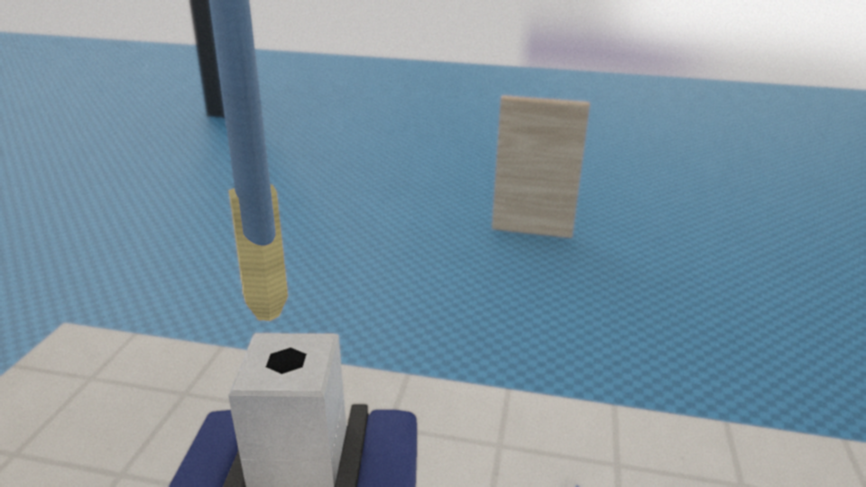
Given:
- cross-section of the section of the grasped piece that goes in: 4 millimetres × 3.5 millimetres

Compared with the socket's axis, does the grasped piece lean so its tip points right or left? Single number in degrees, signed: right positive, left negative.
-1
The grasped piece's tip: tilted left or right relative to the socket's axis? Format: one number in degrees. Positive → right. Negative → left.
-1
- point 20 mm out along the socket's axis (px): [262, 191]
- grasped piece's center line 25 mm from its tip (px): [230, 8]
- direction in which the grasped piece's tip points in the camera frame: [0.01, 0.92, 0.40]
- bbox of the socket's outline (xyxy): [265, 347, 306, 373]
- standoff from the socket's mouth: 12.6 mm
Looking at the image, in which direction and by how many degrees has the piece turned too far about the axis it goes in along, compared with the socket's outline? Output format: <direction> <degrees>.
counterclockwise 23
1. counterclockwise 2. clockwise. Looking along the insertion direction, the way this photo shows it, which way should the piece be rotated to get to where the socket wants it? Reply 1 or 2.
2
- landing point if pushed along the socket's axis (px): [284, 424]
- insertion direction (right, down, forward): [0.00, 0.87, 0.48]
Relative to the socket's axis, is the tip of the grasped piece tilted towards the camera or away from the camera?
towards
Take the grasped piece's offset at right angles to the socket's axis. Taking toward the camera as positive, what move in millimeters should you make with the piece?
-9.6 mm
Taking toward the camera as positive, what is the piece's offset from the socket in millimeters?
9.6 mm
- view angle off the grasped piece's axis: 61°
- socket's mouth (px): [286, 360]
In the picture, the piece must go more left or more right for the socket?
More right
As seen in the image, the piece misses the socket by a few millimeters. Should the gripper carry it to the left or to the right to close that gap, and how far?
To the right, 1.1 mm
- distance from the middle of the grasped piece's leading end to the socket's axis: 9.7 mm
